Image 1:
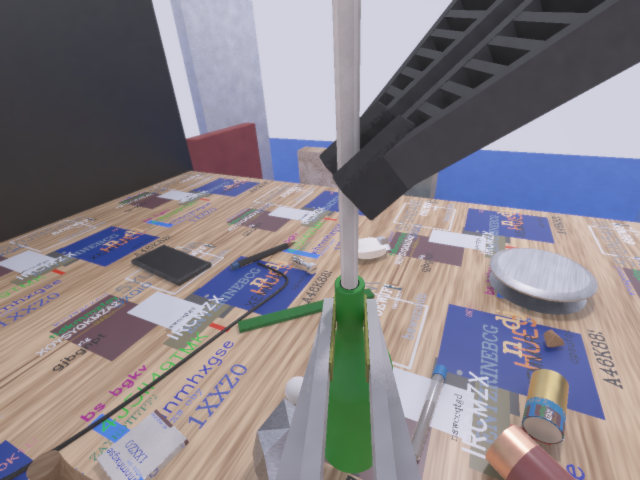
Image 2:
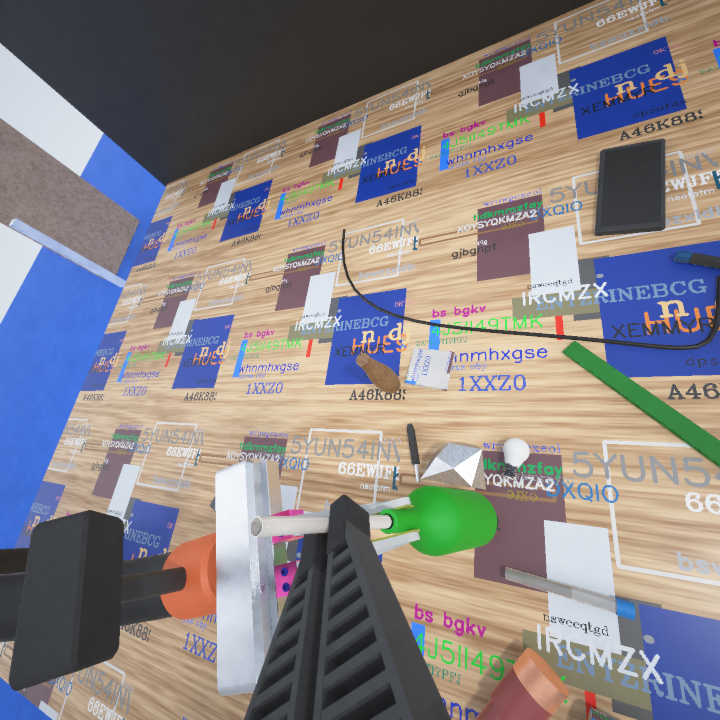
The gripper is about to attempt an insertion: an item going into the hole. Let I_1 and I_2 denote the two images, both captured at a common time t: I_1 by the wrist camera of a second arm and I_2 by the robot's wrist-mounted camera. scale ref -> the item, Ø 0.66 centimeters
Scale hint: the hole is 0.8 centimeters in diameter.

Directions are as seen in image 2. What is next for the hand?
It's lined up and straight, so guide it straight in.
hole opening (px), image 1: [349, 282]
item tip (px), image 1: [349, 283]
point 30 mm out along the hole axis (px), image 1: [348, 219]
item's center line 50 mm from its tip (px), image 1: [348, 163]
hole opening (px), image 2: [386, 521]
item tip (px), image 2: [386, 521]
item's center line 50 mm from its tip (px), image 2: [328, 523]
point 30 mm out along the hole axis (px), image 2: [355, 522]
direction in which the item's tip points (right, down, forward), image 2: [0.56, 0.33, 0.76]
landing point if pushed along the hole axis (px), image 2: [386, 521]
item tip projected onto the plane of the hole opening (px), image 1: [349, 283]
